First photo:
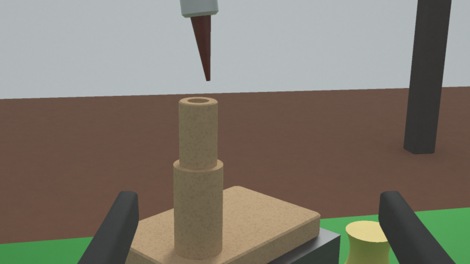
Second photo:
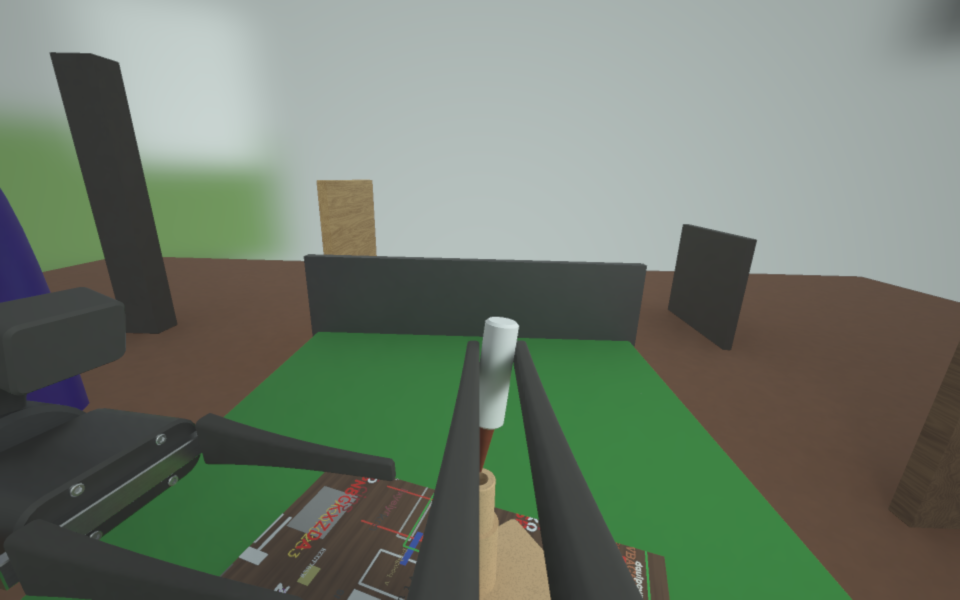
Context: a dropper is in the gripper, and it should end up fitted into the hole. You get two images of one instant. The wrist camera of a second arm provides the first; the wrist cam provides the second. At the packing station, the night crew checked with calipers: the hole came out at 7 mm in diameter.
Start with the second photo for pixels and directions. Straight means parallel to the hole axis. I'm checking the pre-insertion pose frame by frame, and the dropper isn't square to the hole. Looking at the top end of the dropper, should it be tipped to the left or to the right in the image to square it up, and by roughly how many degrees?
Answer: To the left, about 6°

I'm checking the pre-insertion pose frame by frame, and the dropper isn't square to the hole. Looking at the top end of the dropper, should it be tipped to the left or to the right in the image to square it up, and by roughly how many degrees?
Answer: To the left, about 6°

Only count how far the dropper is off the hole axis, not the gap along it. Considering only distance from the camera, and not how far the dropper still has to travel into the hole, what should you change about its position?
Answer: Move it farther from the camera

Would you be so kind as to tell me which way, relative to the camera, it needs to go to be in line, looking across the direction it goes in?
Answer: Away from the camera

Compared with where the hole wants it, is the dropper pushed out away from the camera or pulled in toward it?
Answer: Pulled in

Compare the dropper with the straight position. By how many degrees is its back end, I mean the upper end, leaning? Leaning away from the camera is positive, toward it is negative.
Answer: +6°

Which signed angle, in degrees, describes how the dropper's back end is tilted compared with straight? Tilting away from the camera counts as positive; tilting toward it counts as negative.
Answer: +6°
